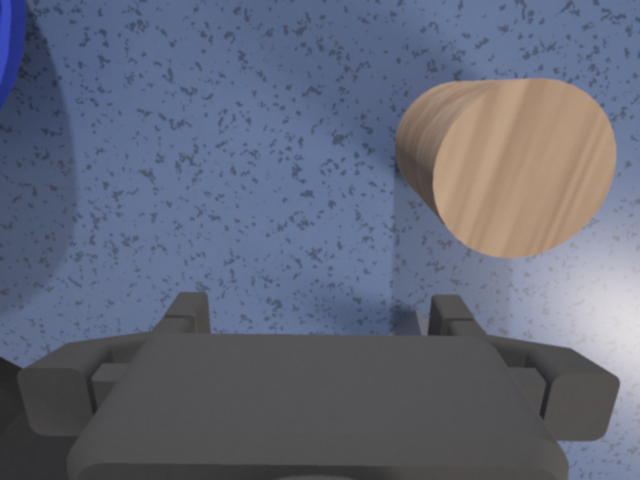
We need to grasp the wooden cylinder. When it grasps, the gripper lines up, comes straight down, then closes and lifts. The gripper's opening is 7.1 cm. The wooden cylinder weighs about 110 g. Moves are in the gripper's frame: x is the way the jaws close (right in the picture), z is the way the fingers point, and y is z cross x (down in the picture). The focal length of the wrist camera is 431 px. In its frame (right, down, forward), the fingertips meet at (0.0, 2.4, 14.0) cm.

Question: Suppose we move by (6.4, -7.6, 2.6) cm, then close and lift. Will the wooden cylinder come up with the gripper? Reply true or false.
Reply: false
